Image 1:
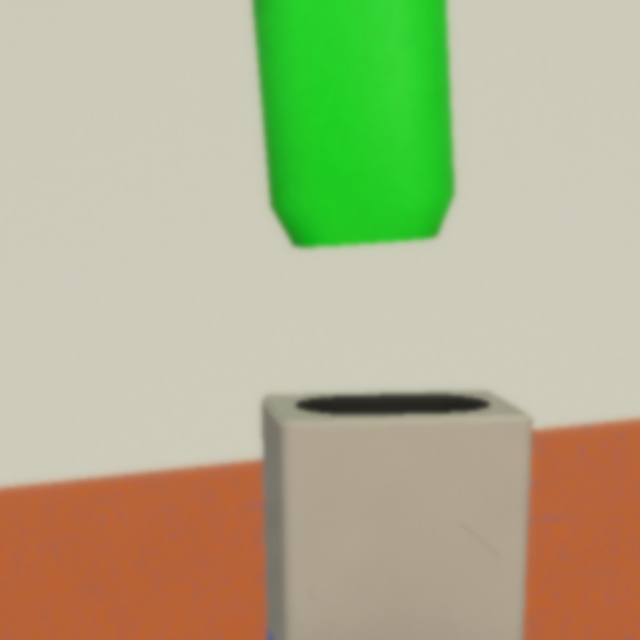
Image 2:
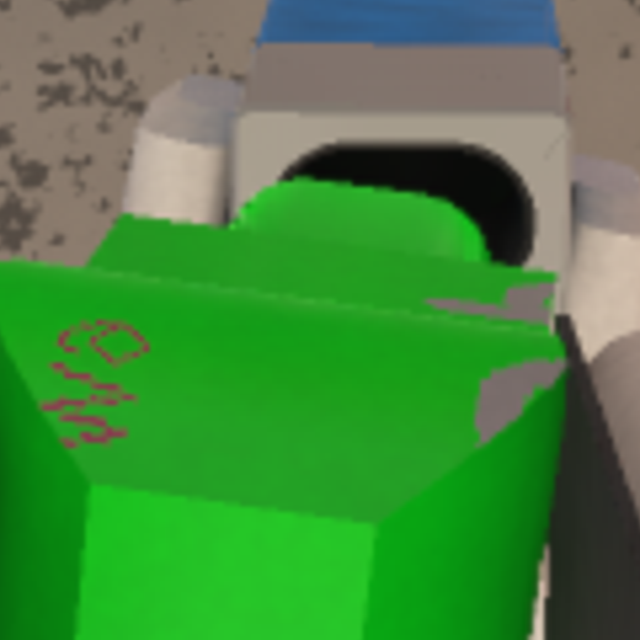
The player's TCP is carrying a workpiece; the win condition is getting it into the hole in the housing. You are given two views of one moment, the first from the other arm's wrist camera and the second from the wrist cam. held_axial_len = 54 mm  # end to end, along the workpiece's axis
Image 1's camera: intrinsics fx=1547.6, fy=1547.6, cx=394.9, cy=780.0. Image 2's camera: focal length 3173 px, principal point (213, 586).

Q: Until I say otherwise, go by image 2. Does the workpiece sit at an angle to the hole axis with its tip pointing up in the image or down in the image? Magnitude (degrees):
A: 0°

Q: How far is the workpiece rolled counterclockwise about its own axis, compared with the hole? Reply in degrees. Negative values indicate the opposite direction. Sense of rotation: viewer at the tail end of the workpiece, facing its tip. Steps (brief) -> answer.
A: Across its tip, its midline runs from (261, 236) to (463, 263)
Matched to the hole, that would run from (261, 246) to (464, 253)
So it's rolled about 6° clockwise
=> -6

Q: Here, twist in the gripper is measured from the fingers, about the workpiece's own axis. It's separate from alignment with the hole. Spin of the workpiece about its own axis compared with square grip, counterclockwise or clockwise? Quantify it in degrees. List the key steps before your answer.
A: Across its tip, its midline runs from (261, 236) to (463, 263)
Square in the fingers, that would run from (261, 246) to (464, 253)
So it's rolled about 6° clockwise
=> 6° clockwise

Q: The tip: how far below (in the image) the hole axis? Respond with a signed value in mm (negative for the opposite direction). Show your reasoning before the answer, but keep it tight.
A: Tip at (362, 250), hole at (400, 224)
Gap along the axis ≈ 11.8 mm
Pushed straight in, it lands at (367, 198)
Its miss has a component of 26.2 px up in the image
Scale that way ≈ 17.39 px/mm
Offset = 26.2 / 17.39 = 1.5 mm
=> -1.5
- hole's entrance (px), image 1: (392, 404)
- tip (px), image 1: (365, 241)
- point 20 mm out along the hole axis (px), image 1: (395, 121)
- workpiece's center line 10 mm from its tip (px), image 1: (356, 95)
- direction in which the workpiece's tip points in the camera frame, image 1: [0.06, 0.92, 0.39]
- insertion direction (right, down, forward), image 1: [-0.01, 0.92, 0.38]
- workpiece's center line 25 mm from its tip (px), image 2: (309, 384)
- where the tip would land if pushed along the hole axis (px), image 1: (365, 401)

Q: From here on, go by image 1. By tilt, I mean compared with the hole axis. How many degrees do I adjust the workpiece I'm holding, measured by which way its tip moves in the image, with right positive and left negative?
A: -4°
